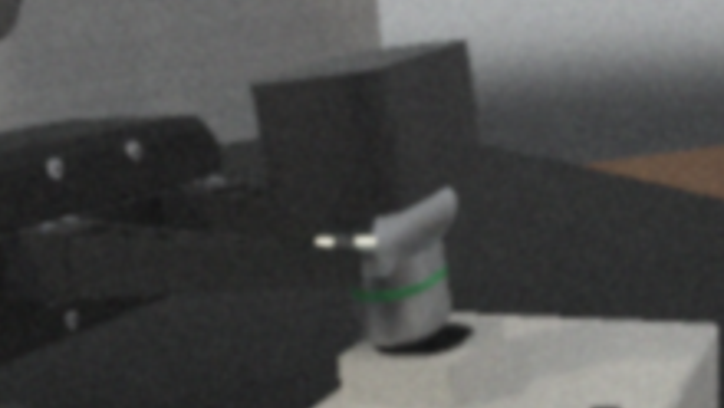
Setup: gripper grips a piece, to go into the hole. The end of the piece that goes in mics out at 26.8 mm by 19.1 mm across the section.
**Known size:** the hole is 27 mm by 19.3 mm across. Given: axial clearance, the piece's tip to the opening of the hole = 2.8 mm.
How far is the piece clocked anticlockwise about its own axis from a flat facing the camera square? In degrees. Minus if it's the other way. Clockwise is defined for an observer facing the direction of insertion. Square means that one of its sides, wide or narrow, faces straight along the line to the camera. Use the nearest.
-29
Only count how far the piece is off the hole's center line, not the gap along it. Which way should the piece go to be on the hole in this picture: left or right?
right
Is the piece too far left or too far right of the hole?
left
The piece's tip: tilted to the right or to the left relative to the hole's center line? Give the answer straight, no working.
Right
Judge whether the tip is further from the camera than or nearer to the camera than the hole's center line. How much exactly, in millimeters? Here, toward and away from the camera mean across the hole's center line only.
Unclear from this view: probably between 4.0 mm nearer and 7.0 mm further. A closer look or another angle would help.
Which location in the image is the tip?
[406, 326]
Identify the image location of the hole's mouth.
[424, 338]
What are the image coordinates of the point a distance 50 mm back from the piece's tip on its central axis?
[373, 121]
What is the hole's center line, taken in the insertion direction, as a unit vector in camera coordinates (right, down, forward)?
[0.10, 0.96, 0.27]
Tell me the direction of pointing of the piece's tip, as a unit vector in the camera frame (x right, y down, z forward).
[0.17, 0.94, 0.29]
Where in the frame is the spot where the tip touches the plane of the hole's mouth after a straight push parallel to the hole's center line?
[407, 338]
